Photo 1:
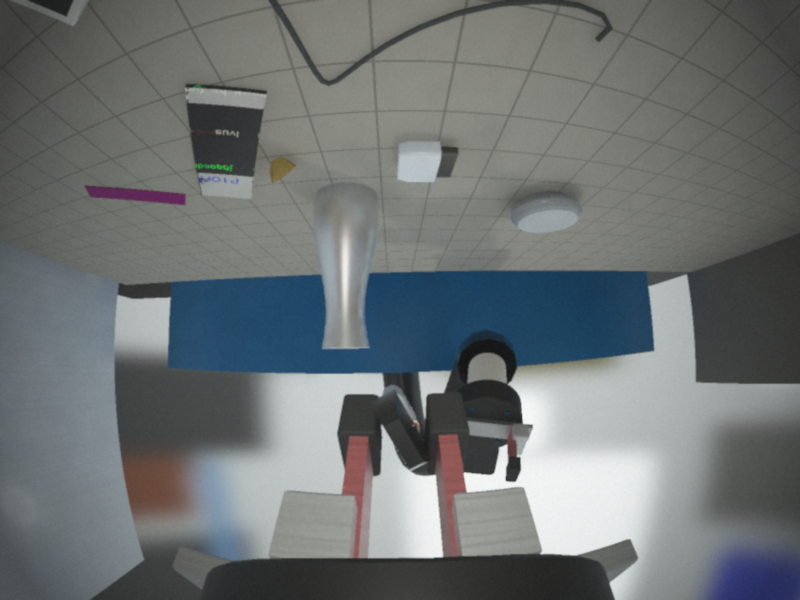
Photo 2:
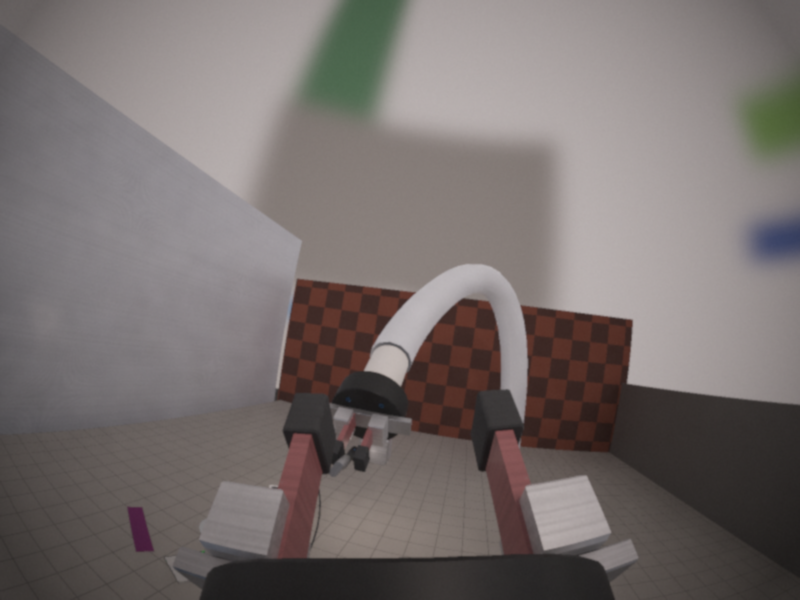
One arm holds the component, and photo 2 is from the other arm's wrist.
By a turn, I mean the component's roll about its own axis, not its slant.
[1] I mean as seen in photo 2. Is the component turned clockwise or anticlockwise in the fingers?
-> Clockwise

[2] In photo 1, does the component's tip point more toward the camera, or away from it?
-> Away
